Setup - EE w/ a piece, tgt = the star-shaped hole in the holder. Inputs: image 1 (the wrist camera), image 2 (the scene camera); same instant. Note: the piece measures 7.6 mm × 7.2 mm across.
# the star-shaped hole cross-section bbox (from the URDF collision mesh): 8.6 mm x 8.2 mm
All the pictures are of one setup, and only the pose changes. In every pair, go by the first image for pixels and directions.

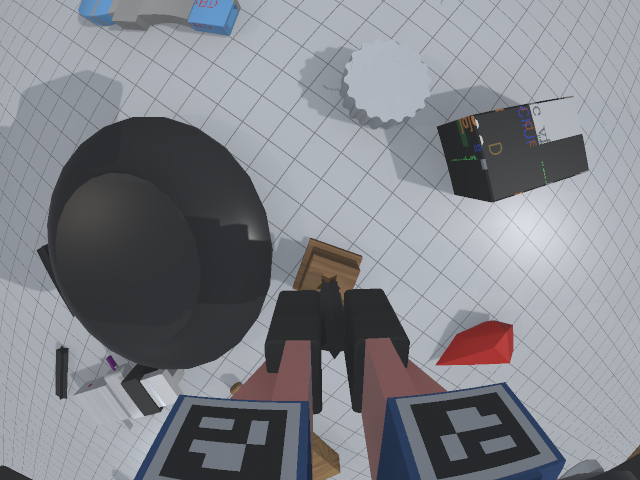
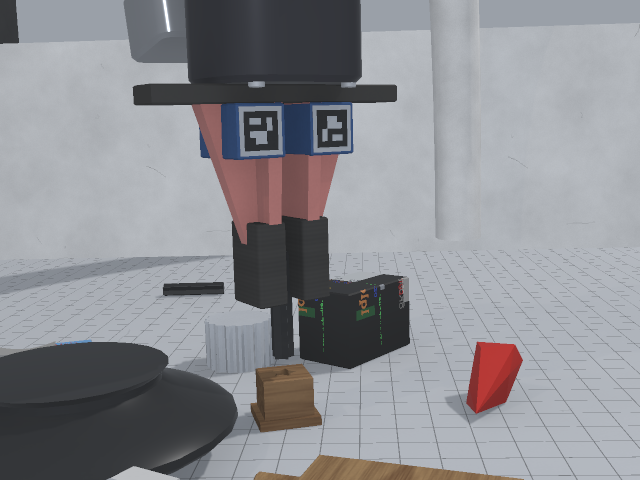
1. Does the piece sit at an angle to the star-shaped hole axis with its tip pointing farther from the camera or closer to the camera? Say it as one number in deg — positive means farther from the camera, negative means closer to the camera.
0
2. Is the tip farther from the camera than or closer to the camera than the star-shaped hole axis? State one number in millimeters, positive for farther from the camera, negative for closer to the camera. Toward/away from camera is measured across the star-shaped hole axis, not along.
-0.2
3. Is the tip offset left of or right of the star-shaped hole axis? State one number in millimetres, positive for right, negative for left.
0.0
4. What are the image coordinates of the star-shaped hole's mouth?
[328, 285]
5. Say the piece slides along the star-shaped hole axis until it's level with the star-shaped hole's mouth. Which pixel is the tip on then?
[328, 284]

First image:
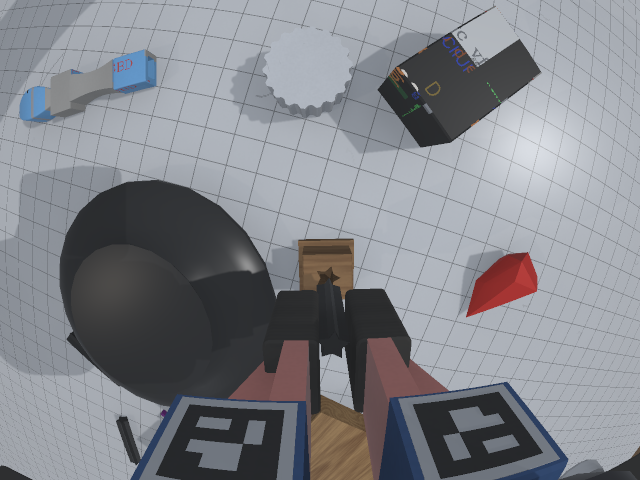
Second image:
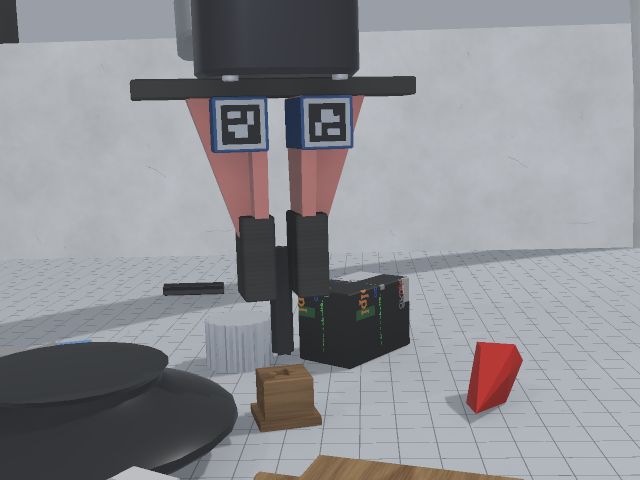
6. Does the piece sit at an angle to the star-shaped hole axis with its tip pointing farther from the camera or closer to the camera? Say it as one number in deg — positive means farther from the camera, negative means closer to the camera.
0
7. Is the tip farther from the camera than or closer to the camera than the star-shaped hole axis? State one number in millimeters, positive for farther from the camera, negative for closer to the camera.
1.3
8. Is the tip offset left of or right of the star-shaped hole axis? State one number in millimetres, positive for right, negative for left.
-0.2
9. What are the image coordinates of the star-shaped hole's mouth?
[327, 278]
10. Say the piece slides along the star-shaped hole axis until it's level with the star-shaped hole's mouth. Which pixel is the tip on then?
[327, 281]

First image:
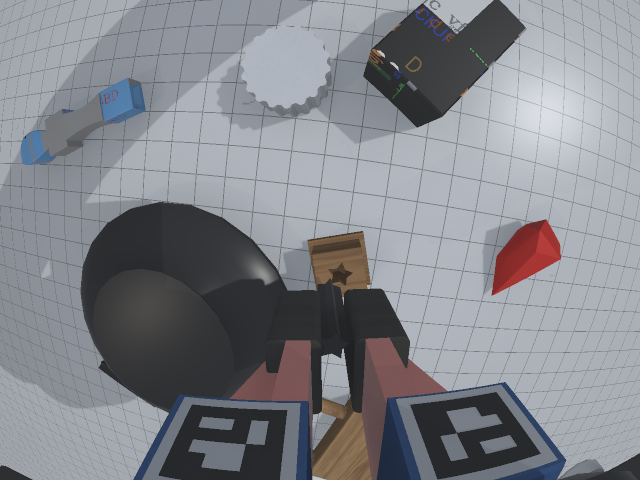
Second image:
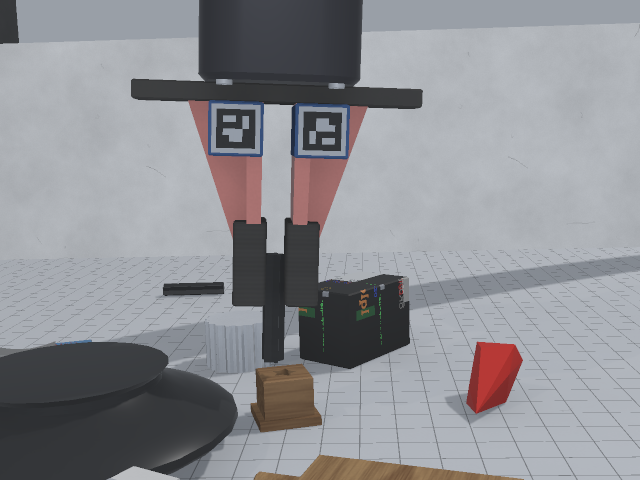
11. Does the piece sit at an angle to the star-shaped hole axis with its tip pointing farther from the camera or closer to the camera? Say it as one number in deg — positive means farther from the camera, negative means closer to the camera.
1
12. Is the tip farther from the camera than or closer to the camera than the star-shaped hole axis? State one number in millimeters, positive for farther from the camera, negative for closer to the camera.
3.2
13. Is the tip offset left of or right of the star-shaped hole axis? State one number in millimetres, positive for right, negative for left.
-3.8
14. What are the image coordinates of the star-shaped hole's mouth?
[340, 274]
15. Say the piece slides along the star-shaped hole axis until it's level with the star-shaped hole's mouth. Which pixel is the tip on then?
[328, 283]

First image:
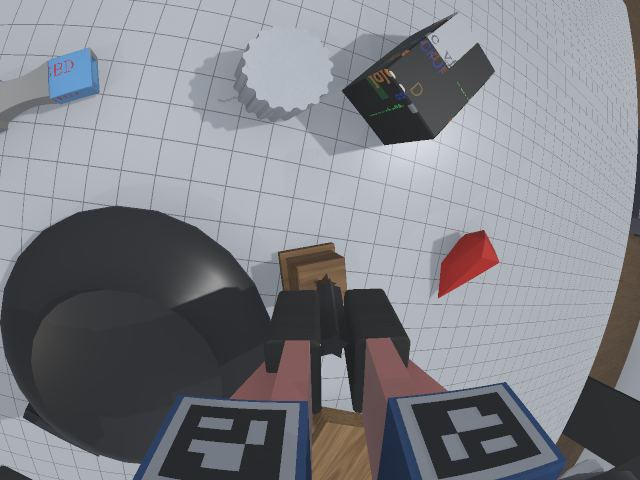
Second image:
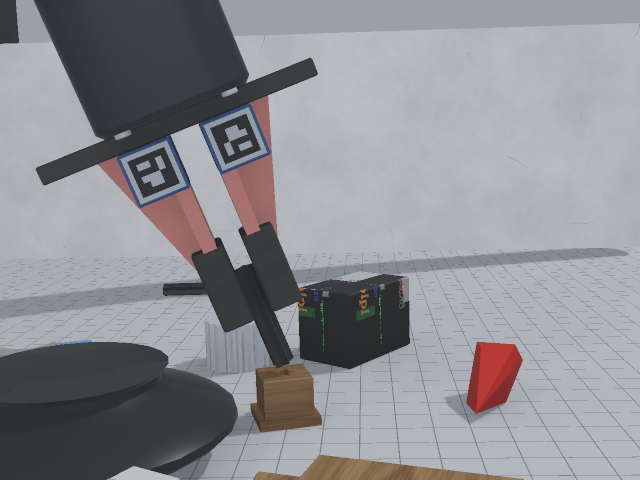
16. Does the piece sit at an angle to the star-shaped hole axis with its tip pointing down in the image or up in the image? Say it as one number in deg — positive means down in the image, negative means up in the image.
-2
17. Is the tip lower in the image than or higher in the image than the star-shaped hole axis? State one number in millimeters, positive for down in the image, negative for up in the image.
0.1
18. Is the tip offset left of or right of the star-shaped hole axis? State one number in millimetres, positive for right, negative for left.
0.1
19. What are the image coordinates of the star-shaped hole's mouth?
[324, 286]
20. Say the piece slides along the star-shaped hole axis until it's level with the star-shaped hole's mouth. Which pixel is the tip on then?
[324, 286]
